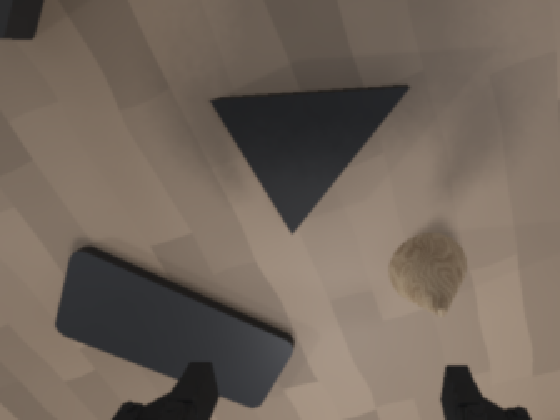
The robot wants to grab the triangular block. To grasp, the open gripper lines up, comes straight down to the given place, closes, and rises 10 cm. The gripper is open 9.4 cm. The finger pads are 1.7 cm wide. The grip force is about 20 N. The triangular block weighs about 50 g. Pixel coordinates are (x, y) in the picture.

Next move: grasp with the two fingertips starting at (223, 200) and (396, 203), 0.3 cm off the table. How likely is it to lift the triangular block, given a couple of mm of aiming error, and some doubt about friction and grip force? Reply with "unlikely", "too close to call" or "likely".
too close to call
